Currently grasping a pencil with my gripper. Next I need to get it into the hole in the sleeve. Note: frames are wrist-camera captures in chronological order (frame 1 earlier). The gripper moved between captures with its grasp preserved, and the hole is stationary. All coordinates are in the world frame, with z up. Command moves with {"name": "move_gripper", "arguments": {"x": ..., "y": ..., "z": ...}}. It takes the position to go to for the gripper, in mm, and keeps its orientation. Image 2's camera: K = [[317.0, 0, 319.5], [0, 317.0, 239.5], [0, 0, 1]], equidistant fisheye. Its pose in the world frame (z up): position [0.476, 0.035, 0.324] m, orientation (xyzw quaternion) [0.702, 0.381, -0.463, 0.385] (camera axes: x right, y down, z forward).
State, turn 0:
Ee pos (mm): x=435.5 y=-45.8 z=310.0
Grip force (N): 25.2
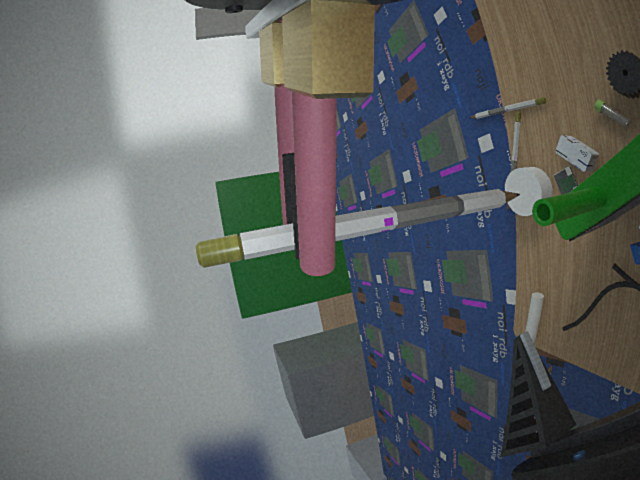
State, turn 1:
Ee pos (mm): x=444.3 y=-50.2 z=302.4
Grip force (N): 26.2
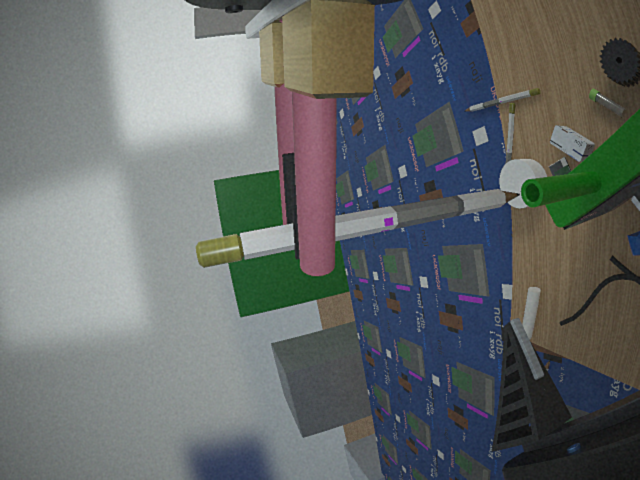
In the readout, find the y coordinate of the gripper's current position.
-50.2
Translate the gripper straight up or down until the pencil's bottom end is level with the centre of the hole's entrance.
{"name": "move_gripper", "arguments": {"x": 444.3, "y": -50.2, "z": 293.6}}
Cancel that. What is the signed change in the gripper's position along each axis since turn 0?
x=8.8 y=-4.4 z=-7.6
